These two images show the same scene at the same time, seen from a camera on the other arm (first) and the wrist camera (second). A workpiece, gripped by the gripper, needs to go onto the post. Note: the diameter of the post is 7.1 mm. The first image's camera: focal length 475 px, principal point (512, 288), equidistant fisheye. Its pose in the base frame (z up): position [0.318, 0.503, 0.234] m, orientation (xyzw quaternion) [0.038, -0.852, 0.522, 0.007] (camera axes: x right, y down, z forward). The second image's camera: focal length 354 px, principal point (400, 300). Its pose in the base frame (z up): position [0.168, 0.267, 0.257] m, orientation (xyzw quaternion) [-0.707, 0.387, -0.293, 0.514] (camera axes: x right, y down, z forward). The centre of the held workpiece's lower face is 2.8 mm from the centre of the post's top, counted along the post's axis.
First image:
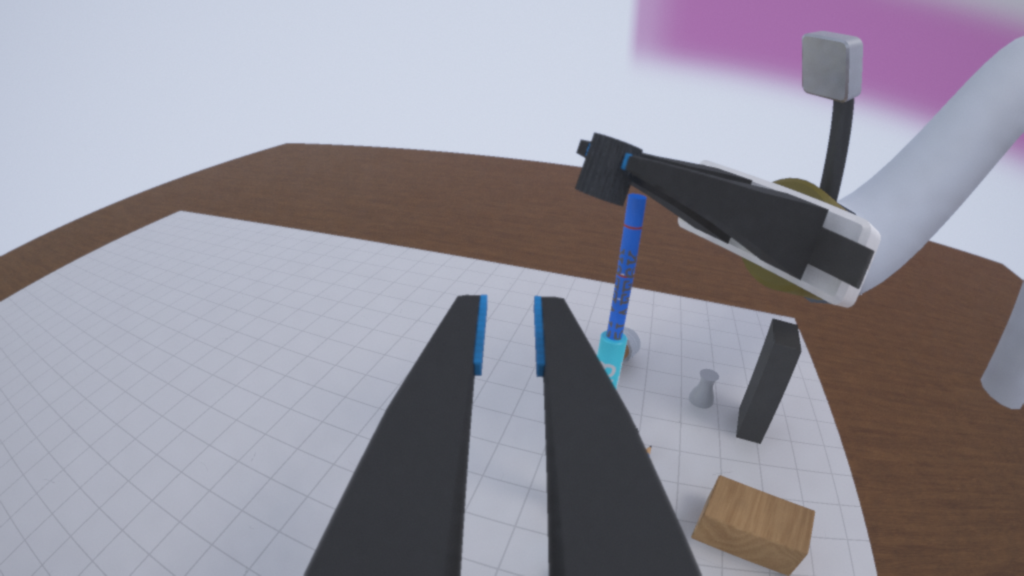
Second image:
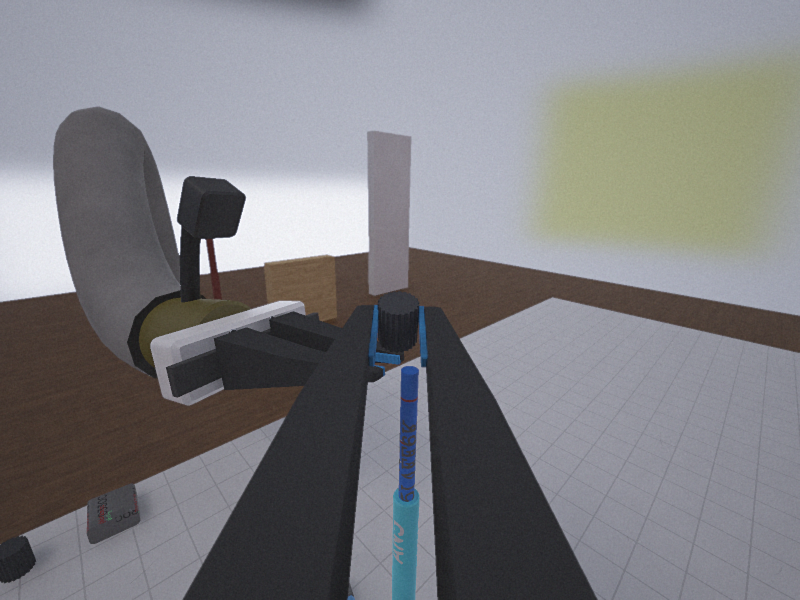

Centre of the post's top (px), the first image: (637, 196)
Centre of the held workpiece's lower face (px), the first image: (599, 197)
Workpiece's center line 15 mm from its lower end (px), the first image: (613, 156)
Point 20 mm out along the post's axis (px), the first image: (644, 145)
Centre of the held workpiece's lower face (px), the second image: (397, 339)
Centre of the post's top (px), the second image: (409, 370)
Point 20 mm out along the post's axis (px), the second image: (411, 322)
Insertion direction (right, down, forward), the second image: [-0.02, 0.95, 0.30]
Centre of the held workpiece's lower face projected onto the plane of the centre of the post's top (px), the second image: (397, 344)
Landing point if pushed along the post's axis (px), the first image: (598, 204)
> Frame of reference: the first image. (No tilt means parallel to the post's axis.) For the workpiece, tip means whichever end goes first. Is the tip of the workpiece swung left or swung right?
It's swung left.
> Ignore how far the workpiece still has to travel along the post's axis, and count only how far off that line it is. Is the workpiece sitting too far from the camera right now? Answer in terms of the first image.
No
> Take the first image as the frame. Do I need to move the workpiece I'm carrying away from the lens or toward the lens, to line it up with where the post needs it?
I need to move it away from the lens.
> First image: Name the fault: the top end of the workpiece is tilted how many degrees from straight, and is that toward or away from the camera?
12 degrees away from the camera
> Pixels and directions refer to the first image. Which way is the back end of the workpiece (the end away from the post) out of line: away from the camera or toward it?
Away from the camera
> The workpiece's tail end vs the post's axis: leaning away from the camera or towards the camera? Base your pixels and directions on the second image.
Towards
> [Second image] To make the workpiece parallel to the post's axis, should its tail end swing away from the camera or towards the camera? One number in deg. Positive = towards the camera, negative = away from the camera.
-17
